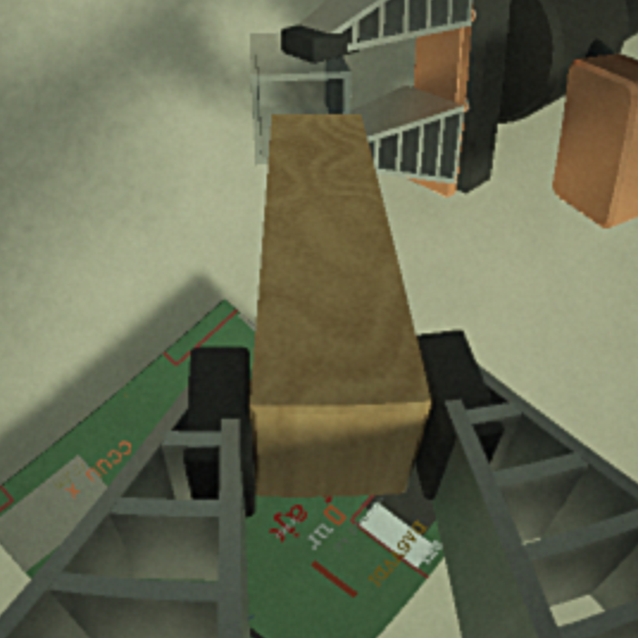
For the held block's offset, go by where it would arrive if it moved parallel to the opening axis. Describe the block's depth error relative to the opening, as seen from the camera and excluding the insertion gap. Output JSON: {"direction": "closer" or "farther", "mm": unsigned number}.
{"direction": "closer", "mm": 1.9}

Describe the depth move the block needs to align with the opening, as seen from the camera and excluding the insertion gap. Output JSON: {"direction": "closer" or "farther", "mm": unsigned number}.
{"direction": "farther", "mm": 1.9}

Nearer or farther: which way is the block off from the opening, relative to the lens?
Nearer

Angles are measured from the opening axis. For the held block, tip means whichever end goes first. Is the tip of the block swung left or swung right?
It's swung right.

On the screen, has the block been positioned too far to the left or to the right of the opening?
It has been positioned too far to the right.

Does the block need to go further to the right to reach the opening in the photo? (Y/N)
N

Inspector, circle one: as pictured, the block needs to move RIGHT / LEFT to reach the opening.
Left
